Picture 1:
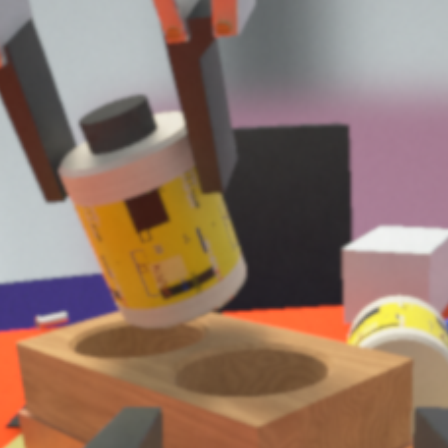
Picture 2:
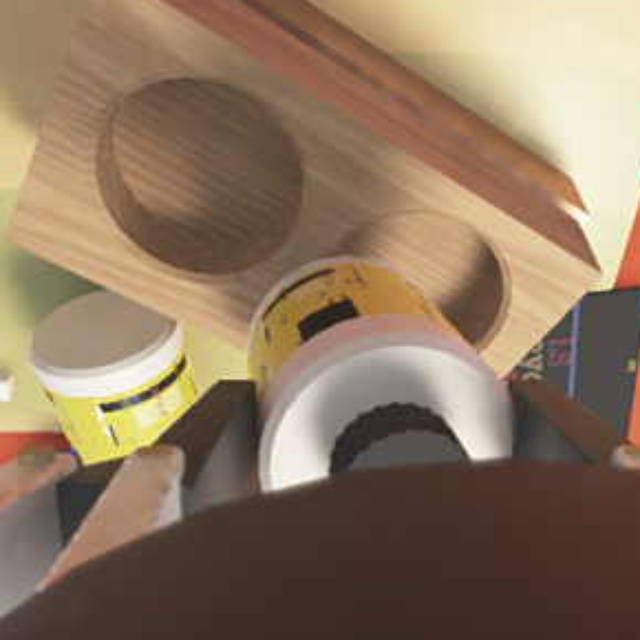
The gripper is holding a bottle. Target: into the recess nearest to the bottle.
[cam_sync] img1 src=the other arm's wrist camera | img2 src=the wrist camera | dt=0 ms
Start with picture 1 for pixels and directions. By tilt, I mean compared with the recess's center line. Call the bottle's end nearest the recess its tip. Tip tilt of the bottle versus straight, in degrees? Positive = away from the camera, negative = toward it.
+13°
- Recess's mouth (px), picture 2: [411, 302]

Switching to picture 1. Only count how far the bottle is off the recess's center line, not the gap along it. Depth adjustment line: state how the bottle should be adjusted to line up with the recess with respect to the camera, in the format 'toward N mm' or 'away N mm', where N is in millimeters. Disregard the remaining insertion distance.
away 3.1 mm

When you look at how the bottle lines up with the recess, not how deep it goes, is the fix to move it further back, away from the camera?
Yes
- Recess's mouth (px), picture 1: [138, 336]
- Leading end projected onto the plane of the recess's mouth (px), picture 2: [342, 314]

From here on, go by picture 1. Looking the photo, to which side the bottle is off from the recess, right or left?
Right
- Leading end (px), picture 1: [184, 293]
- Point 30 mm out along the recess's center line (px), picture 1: [130, 261]
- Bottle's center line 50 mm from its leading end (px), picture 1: [139, 178]
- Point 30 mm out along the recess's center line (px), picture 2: [417, 369]
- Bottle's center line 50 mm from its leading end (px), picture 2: [378, 428]
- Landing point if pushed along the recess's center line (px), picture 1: [187, 333]
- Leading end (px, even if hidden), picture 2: [341, 349]
